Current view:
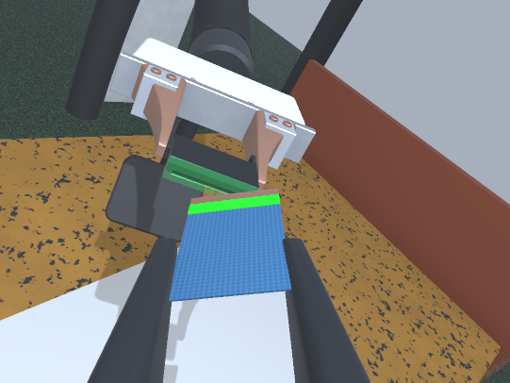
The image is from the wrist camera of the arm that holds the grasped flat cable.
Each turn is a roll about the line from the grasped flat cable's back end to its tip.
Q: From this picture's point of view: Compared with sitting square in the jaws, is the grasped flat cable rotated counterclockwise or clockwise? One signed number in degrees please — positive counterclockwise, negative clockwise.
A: 9
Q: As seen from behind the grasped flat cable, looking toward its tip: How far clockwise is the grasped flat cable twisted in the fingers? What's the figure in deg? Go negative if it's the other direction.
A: -9
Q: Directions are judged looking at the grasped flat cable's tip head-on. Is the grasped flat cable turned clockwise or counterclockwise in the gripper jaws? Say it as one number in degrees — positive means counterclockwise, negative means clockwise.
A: -9
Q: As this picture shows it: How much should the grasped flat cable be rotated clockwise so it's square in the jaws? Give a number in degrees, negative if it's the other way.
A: 9
